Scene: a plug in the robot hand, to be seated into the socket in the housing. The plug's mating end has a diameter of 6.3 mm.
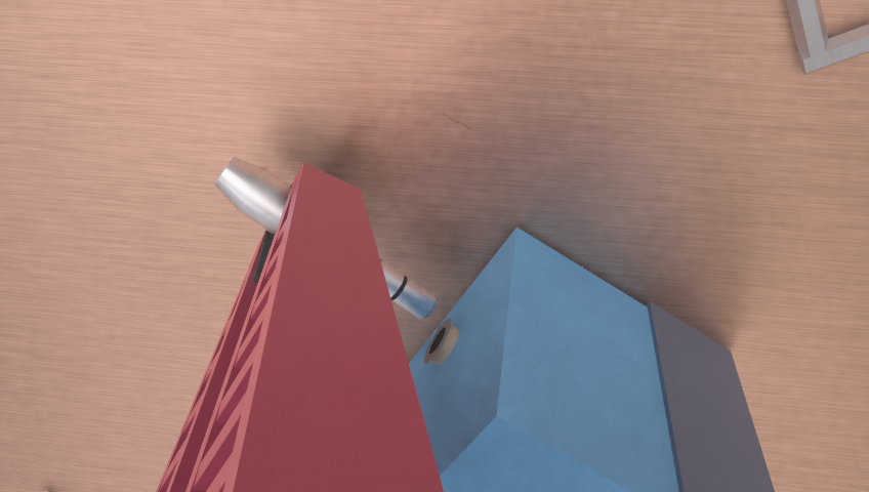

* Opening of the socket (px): (437, 340)
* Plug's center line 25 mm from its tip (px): (341, 249)
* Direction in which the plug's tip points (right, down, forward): [0.78, 0.55, 0.29]
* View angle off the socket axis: 77 degrees
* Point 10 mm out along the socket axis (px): (399, 318)
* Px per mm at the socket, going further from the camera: 1.0
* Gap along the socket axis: 4 mm
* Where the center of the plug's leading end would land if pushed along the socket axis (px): (444, 317)

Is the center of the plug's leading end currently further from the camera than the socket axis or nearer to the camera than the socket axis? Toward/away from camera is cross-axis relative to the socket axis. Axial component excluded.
Further

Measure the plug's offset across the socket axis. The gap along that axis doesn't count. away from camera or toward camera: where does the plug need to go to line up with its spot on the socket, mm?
toward camera, 6 mm

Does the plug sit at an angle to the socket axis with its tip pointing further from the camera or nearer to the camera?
Further

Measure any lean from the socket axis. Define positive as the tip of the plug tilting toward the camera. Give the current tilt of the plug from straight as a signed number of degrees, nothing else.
-9

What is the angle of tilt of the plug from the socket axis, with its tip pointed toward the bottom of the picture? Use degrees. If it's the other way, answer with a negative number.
3

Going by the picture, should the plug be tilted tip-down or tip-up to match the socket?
tip-up

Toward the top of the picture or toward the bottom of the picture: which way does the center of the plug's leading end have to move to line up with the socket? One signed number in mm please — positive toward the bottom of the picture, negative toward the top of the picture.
5

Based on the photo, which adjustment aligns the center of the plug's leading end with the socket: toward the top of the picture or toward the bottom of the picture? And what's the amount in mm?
Down, 5 mm
